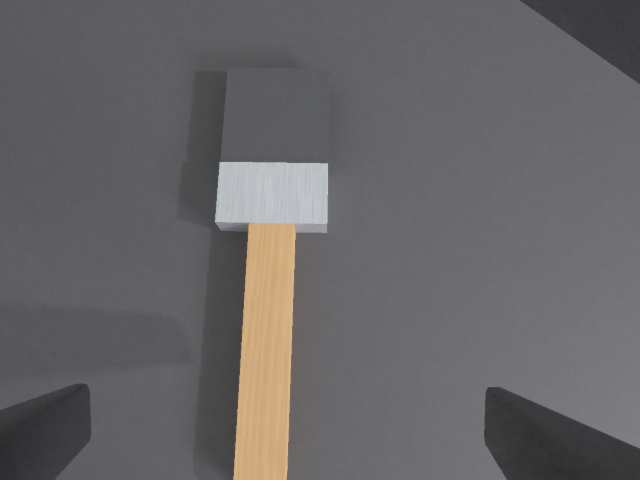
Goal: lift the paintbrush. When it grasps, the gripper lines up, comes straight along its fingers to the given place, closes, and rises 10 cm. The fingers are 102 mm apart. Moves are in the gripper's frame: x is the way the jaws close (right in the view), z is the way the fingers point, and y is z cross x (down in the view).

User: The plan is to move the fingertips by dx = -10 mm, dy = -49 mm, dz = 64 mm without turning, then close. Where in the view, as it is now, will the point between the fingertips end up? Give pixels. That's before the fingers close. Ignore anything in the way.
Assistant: [272, 214]

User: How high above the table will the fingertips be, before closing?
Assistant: 24 mm

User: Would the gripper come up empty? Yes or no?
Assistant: Yes
